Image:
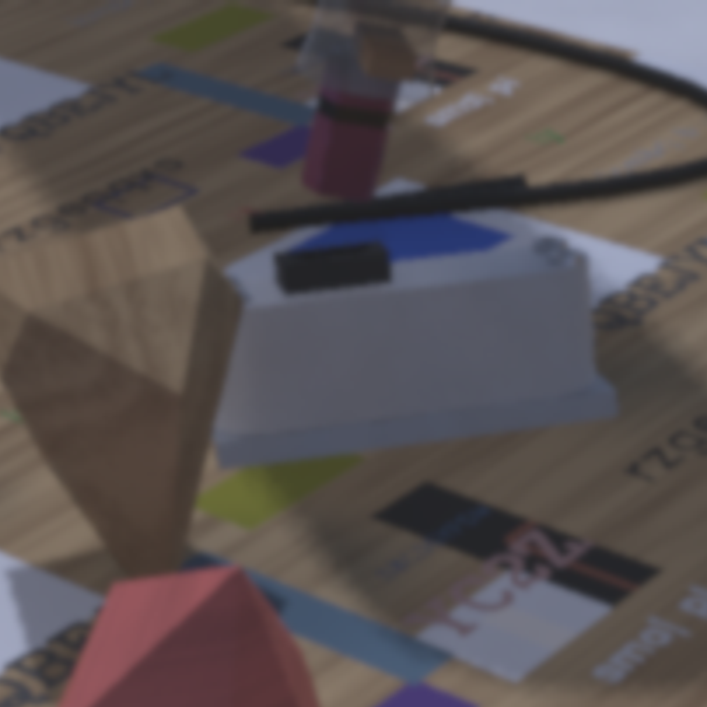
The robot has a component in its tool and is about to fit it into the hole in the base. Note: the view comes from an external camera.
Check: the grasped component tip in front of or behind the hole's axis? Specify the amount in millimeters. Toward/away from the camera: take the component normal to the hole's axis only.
Hard to tell from this view: probably between 5 mm in front and 7 mm behind. I'd look again from closer, or from another side.
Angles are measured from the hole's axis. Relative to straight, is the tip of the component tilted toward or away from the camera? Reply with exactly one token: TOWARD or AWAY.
AWAY
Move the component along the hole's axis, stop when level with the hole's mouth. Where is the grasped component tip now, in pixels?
(344, 250)
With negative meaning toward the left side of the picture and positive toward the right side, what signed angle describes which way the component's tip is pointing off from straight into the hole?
-17°
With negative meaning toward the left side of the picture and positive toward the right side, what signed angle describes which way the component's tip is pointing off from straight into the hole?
-17°
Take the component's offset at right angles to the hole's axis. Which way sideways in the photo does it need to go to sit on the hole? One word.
left
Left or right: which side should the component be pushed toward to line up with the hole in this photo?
left
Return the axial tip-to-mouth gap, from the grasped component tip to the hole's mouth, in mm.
10 mm
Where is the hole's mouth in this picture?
(331, 252)
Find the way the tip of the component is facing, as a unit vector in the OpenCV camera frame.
[-0.24, 0.80, 0.55]
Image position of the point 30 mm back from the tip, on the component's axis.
(377, 25)
